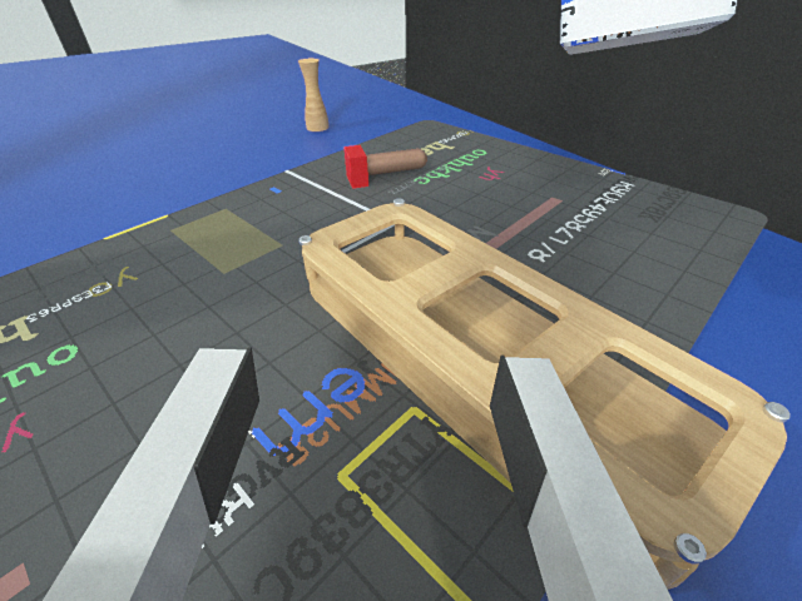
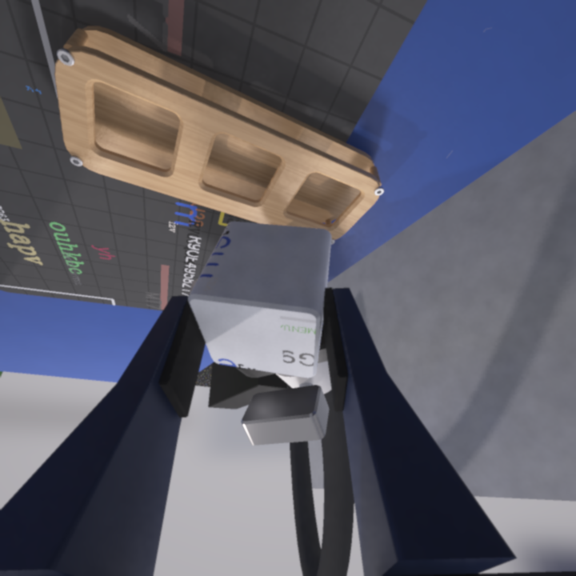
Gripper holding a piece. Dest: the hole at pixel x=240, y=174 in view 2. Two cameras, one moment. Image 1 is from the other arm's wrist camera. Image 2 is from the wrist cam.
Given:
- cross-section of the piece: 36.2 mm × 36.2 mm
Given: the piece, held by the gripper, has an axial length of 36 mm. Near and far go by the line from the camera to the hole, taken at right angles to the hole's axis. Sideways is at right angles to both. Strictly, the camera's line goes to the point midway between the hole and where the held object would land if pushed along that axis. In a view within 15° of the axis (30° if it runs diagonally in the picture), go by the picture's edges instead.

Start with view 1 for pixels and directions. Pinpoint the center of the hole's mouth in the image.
[491, 307]
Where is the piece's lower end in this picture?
[635, 40]
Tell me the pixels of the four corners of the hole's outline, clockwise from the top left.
[417, 303], [486, 263], [567, 310], [497, 363]
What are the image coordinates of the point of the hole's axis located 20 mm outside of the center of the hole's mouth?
[498, 262]
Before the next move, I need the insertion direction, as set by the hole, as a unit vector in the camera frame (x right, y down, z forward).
[0.02, 0.76, 0.65]
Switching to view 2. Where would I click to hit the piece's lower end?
[280, 263]
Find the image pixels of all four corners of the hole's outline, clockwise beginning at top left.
[217, 132], [284, 160], [259, 206], [200, 186]
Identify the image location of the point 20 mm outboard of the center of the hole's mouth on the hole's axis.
[238, 198]
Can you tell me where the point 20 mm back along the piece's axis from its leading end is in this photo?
[268, 303]
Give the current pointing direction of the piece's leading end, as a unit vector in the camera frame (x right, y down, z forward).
[0.18, -0.71, 0.68]
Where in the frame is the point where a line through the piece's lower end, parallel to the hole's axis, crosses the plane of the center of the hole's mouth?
[278, 132]
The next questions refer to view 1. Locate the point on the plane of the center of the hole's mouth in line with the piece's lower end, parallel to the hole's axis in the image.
[564, 282]
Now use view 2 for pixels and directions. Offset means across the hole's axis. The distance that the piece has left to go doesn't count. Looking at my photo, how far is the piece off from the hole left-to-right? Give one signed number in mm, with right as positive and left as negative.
+19.6 mm
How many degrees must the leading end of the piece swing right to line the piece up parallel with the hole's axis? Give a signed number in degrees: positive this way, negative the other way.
-13
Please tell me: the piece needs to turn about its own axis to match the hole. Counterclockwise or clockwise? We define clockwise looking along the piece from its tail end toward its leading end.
clockwise
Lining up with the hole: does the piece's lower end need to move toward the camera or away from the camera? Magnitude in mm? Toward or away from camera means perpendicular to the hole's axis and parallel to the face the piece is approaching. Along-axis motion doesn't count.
away, 27.9 mm
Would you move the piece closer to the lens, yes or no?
No
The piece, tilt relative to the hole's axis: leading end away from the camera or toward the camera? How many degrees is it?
away, 11°
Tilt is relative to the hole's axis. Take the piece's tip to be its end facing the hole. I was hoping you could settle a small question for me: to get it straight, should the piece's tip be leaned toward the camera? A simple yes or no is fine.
Yes
